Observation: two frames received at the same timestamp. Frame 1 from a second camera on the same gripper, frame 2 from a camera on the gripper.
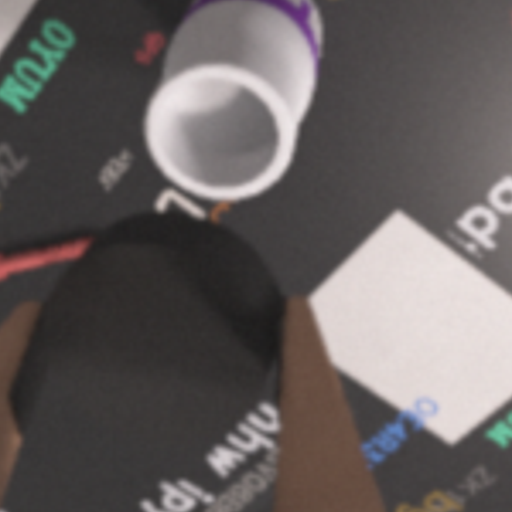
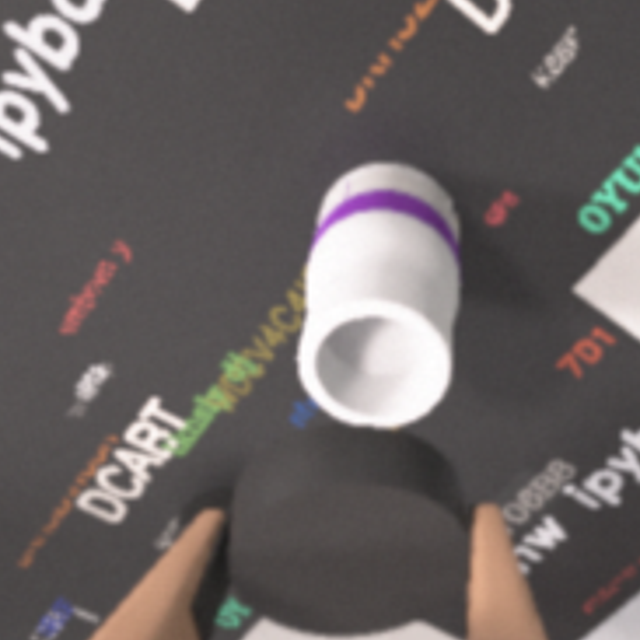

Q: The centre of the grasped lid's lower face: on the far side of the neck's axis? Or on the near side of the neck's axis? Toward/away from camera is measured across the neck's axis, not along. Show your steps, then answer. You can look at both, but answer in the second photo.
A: The second photo: leading end at (350, 504), neck at (375, 368)
The first photo: leading end at (178, 308), neck at (218, 135)
Let g be the gap along the axis, d the offset away from the second photo's camera, and s the offset to the right in the second photo
s ≈ -1.6 mm
In the second photo it looks 19.6 mm out along the axis: 0.56 g + 0.83 d + 0.01 s = 19.6
In the first photo it looks 26.1 mm out along the axis: 0.45 g - 0.88 d + 0.16 s = 26.1
Solving: g = 45.2 mm, d = -6.8 mm
Final answer: near side
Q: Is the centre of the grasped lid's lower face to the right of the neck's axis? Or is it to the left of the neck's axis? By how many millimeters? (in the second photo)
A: 1.6 mm left
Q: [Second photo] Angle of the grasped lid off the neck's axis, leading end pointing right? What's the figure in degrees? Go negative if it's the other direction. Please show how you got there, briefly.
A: Leading end at (350, 504)
10 mm back along its center line: (352, 558)
If it were straight, that would be at (344, 553)
The difference has a component of 8.4 px right
At about 7.54 px/mm, that's 8.4 / 7.54 = 1.1 mm
Its rear end leans asin(1.1 / 10) = 6° that way, so its leading end points left
Final answer: -6
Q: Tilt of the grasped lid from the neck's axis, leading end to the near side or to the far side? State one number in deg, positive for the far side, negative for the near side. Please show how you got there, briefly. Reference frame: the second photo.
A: Leading end at (350, 504)
10 mm back along its center line: (352, 558)
If it were straight, that would be at (344, 553)
The difference has a component of 4.7 px to the far side
At about 5.34 px/mm, that's 4.7 / 5.34 = 0.9 mm
Its rear end leans asin(0.9 / 10) = 5° that way, so its leading end points to the near side
Final answer: -5
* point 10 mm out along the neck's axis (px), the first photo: (210, 159)
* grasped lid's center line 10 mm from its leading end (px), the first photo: (157, 343)
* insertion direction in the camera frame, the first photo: [0.04, -0.51, 0.86]
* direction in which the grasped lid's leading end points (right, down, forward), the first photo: [0.13, -0.42, 0.90]
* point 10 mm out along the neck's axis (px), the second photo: (372, 399)
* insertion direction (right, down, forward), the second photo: [-0.06, -0.61, 0.79]
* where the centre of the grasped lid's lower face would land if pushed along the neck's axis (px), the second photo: (370, 335)
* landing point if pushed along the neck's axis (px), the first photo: (222, 169)
